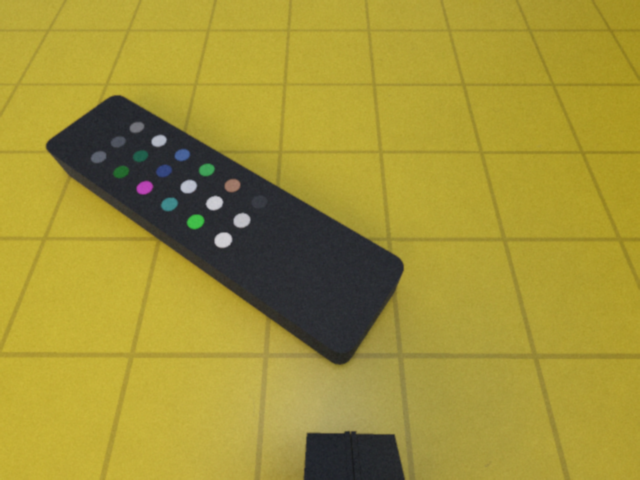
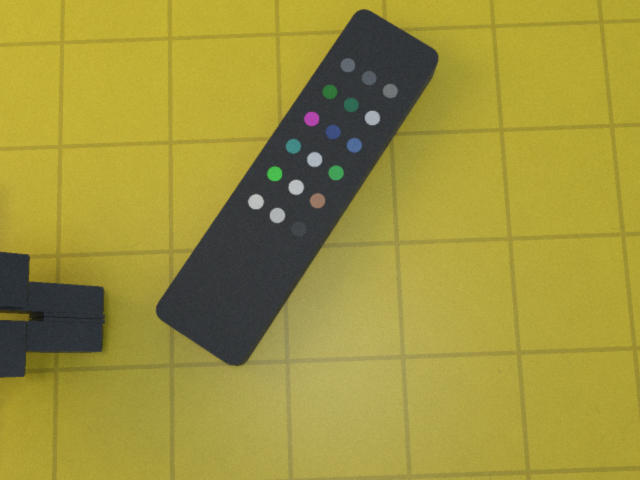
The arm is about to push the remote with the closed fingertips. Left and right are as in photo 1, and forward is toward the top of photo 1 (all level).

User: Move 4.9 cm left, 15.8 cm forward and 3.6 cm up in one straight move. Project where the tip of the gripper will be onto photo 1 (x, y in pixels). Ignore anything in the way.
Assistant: [238, 65]

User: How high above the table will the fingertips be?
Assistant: 4.3 cm

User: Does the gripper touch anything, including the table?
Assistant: Yes

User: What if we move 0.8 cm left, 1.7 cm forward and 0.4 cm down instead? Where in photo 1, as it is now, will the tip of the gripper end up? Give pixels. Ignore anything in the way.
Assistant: [327, 398]
